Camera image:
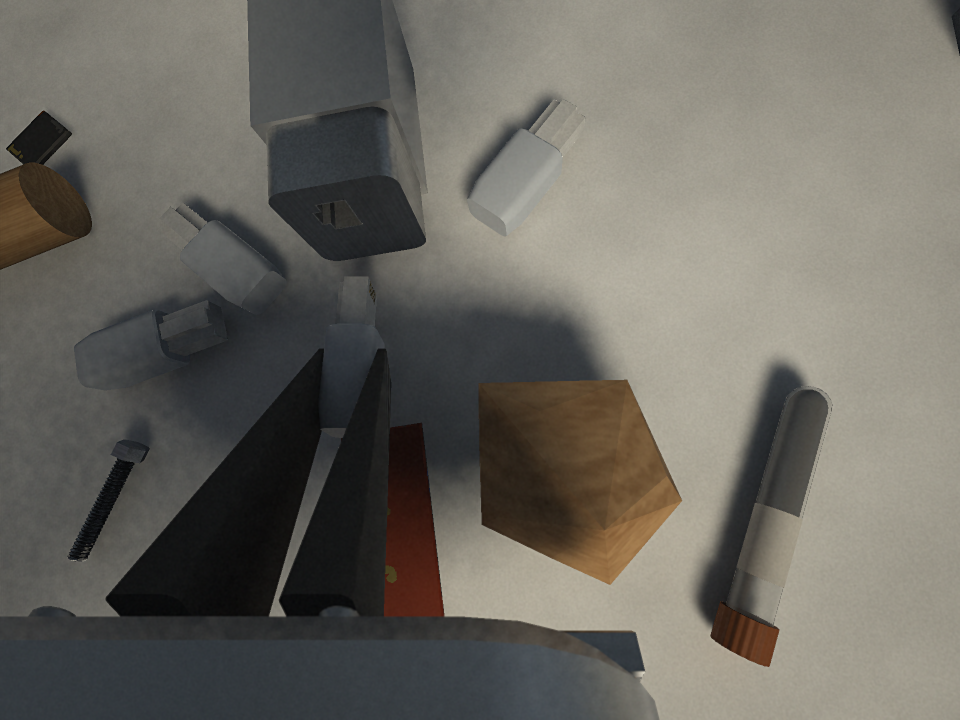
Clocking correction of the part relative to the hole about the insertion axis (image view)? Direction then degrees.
CCW 7 deg
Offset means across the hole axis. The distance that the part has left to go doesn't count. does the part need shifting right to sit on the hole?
no
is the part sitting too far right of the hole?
yes
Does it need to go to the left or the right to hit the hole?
left
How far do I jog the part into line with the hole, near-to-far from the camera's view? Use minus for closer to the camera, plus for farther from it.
-12 mm
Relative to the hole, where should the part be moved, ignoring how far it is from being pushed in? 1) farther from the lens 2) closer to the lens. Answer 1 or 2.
2
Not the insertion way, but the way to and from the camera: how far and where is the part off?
12 mm too far from the camera
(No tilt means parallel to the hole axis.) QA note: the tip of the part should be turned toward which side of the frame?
Left
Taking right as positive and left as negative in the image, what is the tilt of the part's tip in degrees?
8°
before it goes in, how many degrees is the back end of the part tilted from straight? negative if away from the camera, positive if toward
+4°
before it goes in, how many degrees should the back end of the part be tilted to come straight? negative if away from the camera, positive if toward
-4°
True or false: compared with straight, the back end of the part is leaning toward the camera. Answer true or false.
true
